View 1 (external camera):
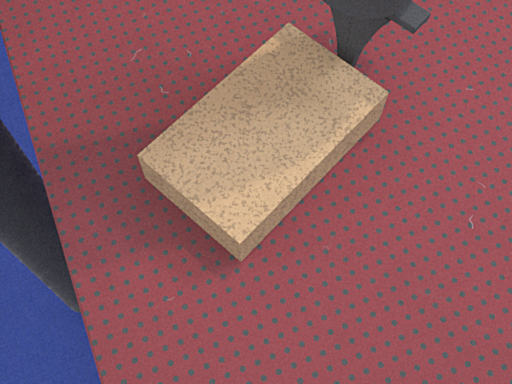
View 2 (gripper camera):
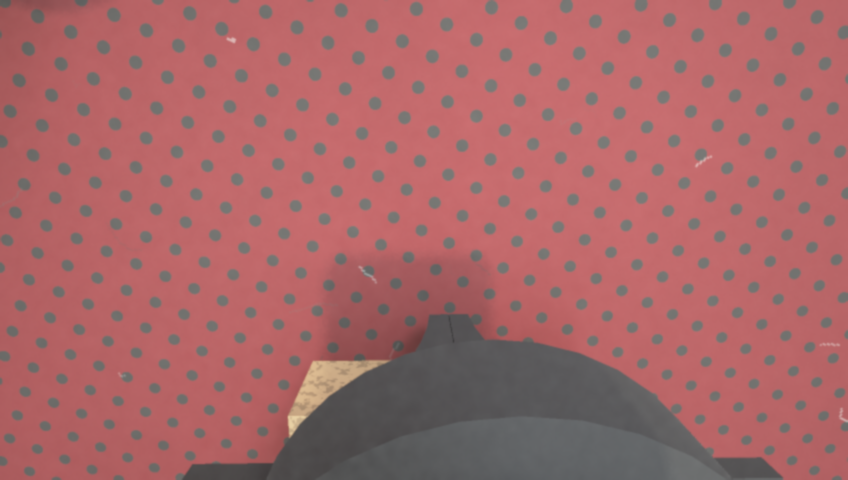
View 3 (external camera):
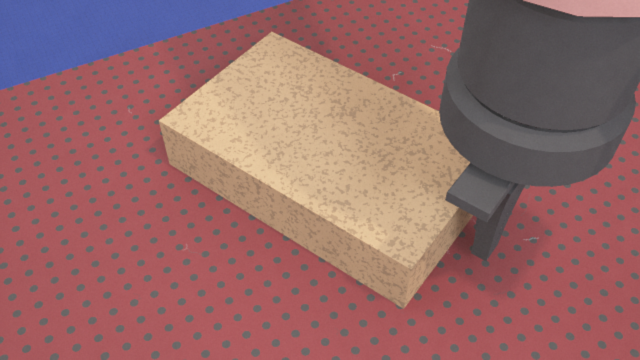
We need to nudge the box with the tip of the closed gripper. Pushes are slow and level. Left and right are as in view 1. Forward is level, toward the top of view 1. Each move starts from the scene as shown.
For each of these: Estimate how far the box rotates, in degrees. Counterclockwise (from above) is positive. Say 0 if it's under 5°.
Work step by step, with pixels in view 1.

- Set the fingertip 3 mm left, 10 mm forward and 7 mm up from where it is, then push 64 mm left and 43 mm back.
Center of mass: (266, 135)
Path: (342, 48) to (259, 94)
Looking along the push, its line passes 33 mm right of the center of mass.
Pushing on the right turns it counterclockwise.
Answer: 13

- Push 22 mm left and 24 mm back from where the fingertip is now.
Center of mass: (266, 135)
Path: (345, 65) to (319, 90)
The line of the push goes through the center of mass.
That leaves almost no lever to turn it.
Answer: 0

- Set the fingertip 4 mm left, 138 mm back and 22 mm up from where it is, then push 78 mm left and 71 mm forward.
Center of mass: (266, 135)
Path: (358, 217) to (239, 124)
Looking along the push, its line passes 11 mm left of the center of mass.
Pushing on the left turns it clockwise.
Answer: -16

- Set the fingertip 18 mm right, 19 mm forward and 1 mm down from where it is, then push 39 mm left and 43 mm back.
Center of mass: (266, 135)
Path: (367, 47) to (320, 92)
Looking along the push, its line passes 1 mm left of the center of mass.
That leaves almost no lever to turn it.
Answer: 0

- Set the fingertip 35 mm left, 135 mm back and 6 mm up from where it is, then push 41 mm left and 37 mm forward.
Center of mass: (266, 135)
Path: (308, 221) to (248, 172)
Looking along the push, its line passes 29 mm left of the center of mass.
Pushing on the left turns it clockwise.
Answer: -20

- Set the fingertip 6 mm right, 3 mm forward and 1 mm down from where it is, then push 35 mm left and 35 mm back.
Center of mass: (266, 135)
Path: (352, 62) to (310, 99)
Looking along the push, its line passes 2 mm right of the center of mass.
That leaves almost no lever to turn it.
Answer: 0
